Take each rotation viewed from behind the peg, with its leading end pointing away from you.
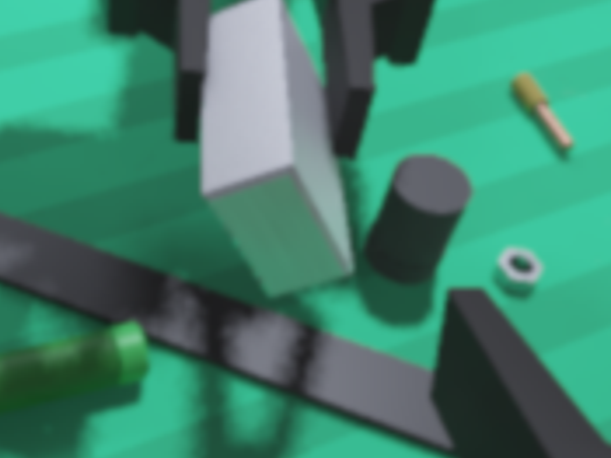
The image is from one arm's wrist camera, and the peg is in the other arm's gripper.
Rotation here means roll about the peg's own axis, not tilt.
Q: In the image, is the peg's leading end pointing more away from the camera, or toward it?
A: toward

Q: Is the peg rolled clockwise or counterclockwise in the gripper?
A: clockwise
